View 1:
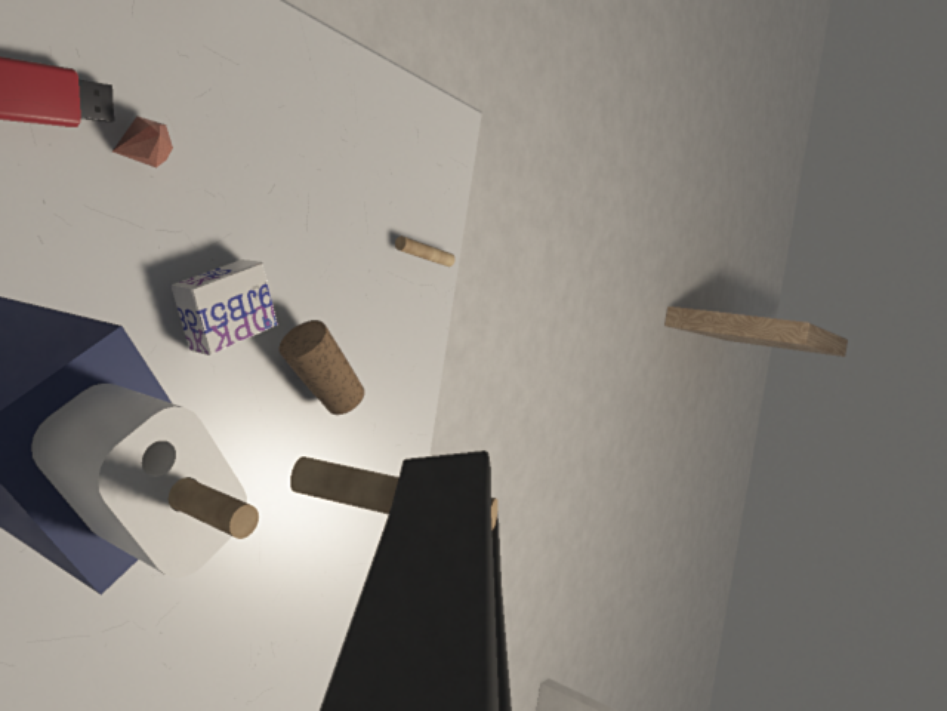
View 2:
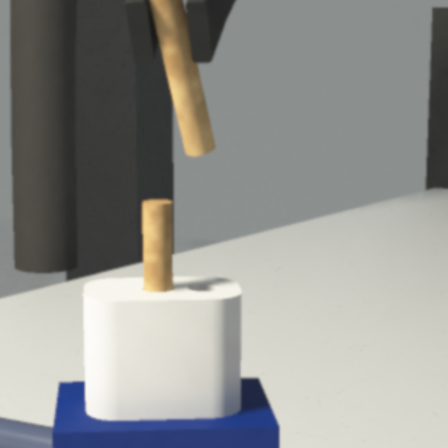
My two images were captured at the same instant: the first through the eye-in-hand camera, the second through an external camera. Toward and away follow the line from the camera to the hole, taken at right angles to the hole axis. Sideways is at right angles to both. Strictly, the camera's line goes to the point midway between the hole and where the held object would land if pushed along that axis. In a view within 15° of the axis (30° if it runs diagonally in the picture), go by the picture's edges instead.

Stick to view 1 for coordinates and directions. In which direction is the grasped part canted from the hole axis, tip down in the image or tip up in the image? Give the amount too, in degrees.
7 deg down

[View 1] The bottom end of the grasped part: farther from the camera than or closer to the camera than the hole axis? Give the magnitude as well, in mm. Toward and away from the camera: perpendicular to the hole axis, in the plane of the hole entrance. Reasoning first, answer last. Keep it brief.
View 1: tip at (299, 474), hole at (159, 458)
View 2: tip at (200, 149), hole at (203, 288)
Let g be the gap along the axis, d the offset away from view 1's camera, and s the offset downward in view 1
s ≈ -7.7 mm
In view 1 it looks 26.1 mm out along the axis: 0.57 g + 0.82 d + 0.03 s = 26.1
In view 2 it looks 34.8 mm out along the axis: 0.98 g - 0.12 d + 0.18 s = 34.8
Solving: g = 37.7 mm, d = 5.9 mm
Answer: 5.9 mm farther

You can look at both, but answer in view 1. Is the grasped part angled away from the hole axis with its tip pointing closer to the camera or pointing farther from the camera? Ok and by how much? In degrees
19 deg closer
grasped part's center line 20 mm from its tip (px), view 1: (387, 494)
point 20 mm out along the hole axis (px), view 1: (210, 480)
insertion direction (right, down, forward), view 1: [-0.80, -0.15, 0.58]
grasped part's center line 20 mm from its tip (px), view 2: (183, 74)
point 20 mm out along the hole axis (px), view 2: (203, 213)
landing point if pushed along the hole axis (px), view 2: (200, 296)
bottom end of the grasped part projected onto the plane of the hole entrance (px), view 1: (194, 435)
